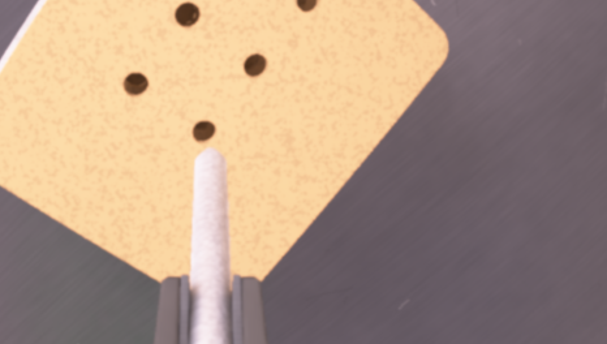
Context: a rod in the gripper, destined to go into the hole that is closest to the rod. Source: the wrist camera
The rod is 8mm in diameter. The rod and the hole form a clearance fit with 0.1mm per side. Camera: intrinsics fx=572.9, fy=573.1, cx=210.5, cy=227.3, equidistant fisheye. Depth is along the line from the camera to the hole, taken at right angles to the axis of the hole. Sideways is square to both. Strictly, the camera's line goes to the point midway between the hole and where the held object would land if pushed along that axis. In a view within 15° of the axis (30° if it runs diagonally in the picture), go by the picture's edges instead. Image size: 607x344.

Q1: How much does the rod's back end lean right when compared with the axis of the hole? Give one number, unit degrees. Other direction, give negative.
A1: -11

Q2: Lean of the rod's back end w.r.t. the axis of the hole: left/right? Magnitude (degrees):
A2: Left, 11°

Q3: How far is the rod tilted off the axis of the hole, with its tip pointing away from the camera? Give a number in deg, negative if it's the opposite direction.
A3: -12

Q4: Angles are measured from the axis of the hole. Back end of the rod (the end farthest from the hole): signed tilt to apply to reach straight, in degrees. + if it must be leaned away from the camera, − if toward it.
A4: -12°

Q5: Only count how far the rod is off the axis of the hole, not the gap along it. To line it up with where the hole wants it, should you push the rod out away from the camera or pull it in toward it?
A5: Push out

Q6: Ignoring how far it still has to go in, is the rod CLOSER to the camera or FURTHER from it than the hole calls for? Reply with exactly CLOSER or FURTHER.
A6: CLOSER

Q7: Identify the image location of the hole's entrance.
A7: (204, 132)

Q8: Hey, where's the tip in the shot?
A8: (210, 153)

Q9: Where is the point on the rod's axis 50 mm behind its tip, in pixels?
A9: (210, 298)

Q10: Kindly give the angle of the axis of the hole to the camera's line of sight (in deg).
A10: 17°

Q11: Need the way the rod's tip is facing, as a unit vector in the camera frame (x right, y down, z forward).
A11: [0.00, -0.65, 0.76]

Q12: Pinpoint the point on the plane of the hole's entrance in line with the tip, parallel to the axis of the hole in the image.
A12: (196, 116)

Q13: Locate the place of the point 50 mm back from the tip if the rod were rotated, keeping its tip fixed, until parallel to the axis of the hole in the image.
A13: (243, 239)
